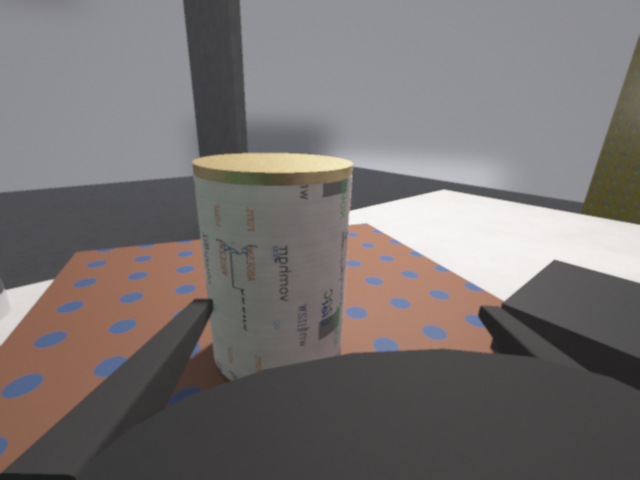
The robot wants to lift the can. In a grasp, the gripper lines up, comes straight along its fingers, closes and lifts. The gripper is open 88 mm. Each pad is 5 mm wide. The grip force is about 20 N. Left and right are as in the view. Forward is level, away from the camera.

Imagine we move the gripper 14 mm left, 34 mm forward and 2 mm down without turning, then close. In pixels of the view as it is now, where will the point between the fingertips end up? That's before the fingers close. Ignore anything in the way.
[307, 267]

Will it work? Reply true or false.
false
